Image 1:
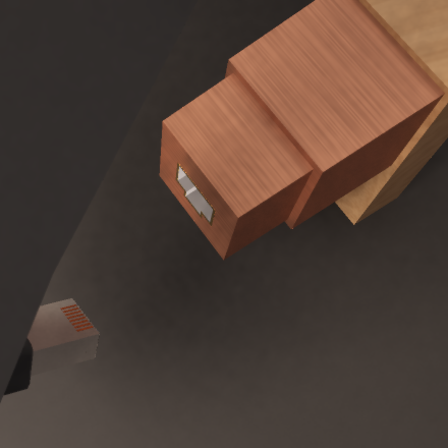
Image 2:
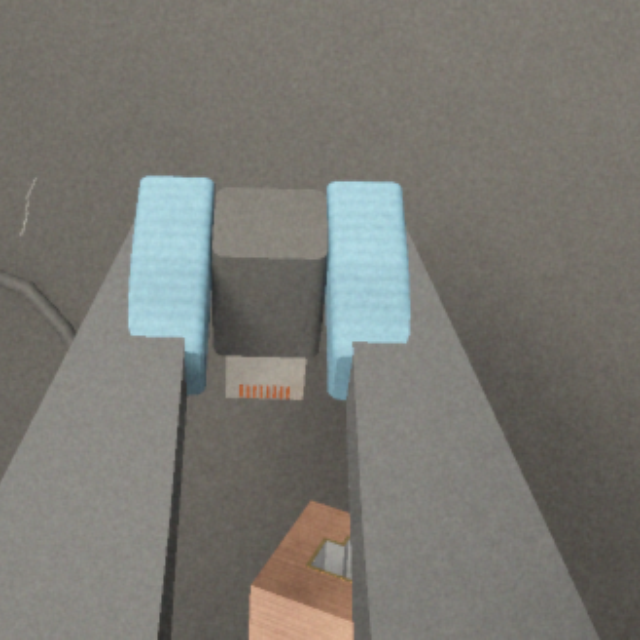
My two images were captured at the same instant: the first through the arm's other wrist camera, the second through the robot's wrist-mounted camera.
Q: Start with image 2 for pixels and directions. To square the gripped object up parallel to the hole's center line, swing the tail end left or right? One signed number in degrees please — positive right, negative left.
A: -1
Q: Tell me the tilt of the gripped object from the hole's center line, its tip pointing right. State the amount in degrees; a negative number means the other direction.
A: -1
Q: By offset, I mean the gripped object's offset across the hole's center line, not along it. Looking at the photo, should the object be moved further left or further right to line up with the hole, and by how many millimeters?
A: Further right, 15.5 mm
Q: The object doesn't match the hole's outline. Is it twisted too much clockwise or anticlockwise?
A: anticlockwise
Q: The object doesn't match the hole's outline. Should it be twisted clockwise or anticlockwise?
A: clockwise
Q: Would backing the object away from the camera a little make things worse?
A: No
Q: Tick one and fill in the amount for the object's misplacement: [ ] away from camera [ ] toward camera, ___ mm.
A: Toward camera, 3.1 mm
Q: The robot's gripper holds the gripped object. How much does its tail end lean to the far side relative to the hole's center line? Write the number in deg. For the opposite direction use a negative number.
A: -28
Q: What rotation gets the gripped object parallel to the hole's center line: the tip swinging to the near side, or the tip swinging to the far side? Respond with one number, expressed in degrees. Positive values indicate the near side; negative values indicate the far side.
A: 28
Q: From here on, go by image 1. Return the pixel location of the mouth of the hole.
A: (194, 194)
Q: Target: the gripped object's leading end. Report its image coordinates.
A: (84, 327)
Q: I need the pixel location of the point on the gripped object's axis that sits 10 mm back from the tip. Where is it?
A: (39, 339)
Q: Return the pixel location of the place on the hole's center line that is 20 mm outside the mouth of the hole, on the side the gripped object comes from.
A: (113, 248)
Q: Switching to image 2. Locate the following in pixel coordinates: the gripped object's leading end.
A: (264, 380)
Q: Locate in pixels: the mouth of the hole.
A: (351, 564)
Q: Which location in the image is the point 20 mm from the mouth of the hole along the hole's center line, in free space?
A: (359, 461)
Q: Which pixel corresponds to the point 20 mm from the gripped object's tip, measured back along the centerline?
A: (267, 303)
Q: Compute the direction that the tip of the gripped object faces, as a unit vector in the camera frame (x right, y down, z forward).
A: [-0.01, 0.68, 0.73]
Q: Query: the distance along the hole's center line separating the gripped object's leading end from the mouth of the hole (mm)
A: 35.2
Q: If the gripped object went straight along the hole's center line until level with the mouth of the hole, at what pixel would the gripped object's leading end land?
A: (257, 569)
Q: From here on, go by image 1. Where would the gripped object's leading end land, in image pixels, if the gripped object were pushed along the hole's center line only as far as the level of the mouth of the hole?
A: (237, 228)
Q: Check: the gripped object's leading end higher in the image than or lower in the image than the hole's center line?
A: Lower
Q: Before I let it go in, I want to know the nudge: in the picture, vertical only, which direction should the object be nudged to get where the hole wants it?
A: Up
